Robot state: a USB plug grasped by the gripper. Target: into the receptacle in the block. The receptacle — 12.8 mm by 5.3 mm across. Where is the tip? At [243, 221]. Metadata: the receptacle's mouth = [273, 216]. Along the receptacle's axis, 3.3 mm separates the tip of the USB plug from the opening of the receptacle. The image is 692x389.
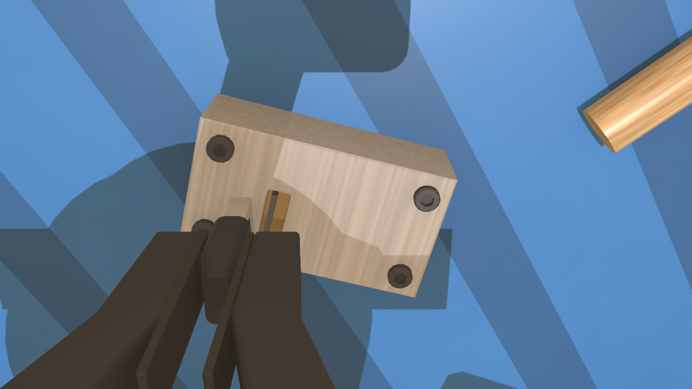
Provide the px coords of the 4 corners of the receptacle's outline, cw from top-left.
[268, 188], [291, 194], [279, 243], [256, 238]

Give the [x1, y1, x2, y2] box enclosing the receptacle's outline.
[256, 188, 291, 243]

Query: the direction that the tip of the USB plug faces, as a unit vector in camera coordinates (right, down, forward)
[-0.01, -0.41, 0.91]

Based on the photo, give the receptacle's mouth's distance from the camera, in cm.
14.2 cm

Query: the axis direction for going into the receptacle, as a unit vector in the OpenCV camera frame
[0.00, -0.41, 0.91]

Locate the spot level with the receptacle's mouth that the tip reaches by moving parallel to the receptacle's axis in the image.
[245, 215]

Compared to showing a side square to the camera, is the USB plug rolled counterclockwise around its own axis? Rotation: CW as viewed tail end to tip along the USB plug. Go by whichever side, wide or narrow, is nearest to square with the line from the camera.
yes

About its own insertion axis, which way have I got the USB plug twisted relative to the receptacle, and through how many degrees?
Counterclockwise, through 15 degrees.

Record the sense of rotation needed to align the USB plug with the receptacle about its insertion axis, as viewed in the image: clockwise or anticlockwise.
clockwise

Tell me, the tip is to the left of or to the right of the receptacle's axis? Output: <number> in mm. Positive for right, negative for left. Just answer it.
-6

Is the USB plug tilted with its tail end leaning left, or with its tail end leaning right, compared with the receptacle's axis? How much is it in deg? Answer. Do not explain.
0°
